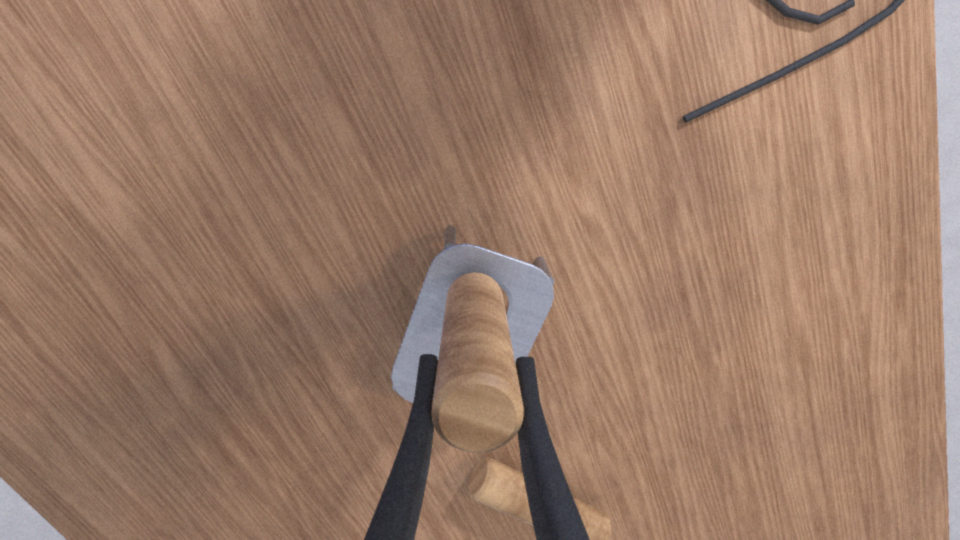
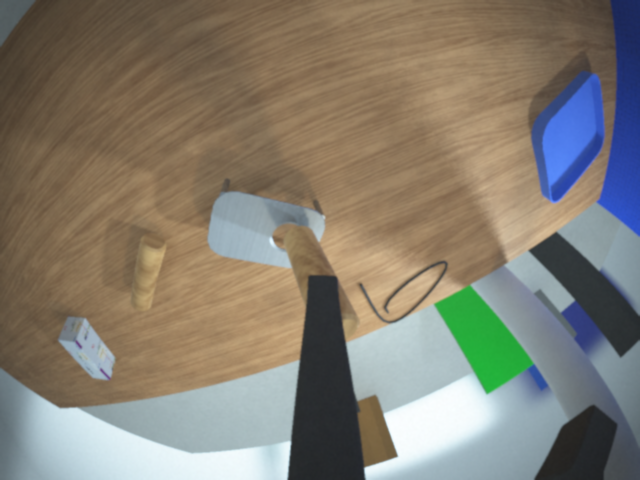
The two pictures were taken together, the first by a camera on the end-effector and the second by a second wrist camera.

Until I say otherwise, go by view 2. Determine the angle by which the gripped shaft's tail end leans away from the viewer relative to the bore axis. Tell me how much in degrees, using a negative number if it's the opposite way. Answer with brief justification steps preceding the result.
Tip at [298, 238]
30 mm back along its center line: [309, 263]
If it were straight, that would be at [304, 264]
The difference has a component of 0.4 px toward the viewer
At about 1.16 px/mm, that's 0.4 / 1.16 = 0.3 mm
Its tail end leans asin(0.3 / 30) = 1° that way, so its tip points away from the viewer
=> -1
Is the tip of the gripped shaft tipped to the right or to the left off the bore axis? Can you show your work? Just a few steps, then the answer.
Tip at [298, 238]
30 mm back along its center line: [309, 263]
If it were straight, that would be at [304, 264]
The difference has a component of 4.5 px to the right
At about 1.54 px/mm, that's 4.5 / 1.54 = 2.9 mm
Its tail end leans asin(2.9 / 30) = 6° that way, so its tip points to the left
=> Left
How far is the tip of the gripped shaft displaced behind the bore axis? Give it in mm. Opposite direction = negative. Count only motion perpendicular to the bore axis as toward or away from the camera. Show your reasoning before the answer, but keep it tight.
View 2: tip at [298, 238], bore at [288, 237]
View 1: tip at [474, 297], bore at [481, 306]
Let g be the gap along the axis, d the offset away from view 2's camera, and s the offset to the right in view 2
s ≈ 7.8 mm
In view 2 it looks 1.8 mm out along the axis: 0.57 g + 0.82 d - 0.03 s = 1.8
In view 1 it looks -2.6 mm across the axis (right is positive): 1.0 d - 0.03 s = -2.6
Solving: g = 7.0 mm, d = -2.4 mm
=> -2.4
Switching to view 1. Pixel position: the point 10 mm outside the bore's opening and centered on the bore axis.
[482, 316]
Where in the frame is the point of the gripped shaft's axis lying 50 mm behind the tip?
[476, 351]
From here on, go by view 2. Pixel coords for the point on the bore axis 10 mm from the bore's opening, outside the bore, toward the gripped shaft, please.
[289, 245]
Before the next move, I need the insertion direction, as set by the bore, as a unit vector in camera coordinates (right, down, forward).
[-0.21, -0.58, 0.79]
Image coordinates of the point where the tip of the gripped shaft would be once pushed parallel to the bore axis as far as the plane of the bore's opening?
[297, 233]
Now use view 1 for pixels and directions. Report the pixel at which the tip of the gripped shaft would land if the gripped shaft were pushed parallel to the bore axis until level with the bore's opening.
[474, 290]
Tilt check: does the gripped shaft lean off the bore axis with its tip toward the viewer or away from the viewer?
Away
